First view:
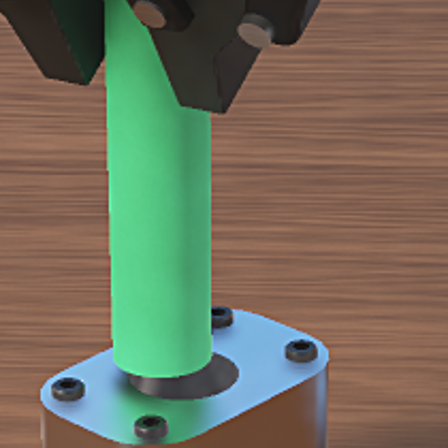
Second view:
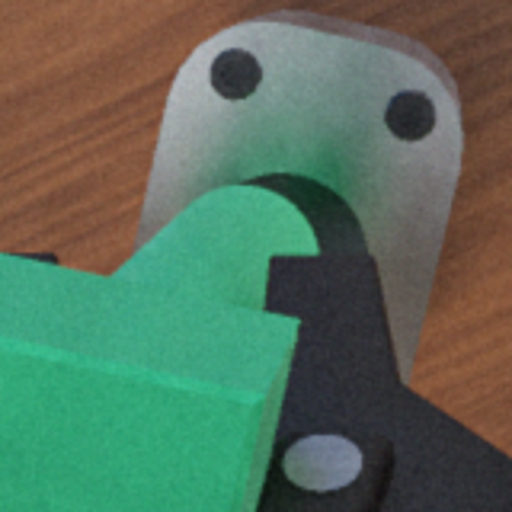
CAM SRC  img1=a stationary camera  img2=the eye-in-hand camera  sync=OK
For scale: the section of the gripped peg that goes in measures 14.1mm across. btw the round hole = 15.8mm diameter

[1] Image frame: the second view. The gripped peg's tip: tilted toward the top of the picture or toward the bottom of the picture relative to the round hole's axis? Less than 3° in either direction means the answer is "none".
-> none
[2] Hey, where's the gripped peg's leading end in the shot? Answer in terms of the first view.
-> [162, 355]
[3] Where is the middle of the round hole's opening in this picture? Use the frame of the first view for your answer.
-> [183, 373]
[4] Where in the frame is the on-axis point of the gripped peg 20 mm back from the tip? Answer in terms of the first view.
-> [160, 226]
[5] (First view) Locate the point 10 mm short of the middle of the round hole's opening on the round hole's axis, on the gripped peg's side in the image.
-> [182, 310]
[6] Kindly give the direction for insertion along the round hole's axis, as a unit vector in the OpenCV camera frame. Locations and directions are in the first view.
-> [0.04, 0.86, 0.51]
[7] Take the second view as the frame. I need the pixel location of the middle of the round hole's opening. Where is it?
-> [281, 259]
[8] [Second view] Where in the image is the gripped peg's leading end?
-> [241, 263]
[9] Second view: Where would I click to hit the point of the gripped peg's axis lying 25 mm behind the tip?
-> [208, 308]
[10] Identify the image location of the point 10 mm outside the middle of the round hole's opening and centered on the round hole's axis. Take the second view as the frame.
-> [272, 276]
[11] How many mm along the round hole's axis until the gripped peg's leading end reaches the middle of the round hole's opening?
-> 2.2 mm
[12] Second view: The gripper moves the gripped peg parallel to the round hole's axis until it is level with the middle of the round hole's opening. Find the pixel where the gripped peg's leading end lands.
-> [243, 259]
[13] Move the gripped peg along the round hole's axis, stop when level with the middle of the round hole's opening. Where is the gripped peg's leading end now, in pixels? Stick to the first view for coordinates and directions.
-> [162, 368]
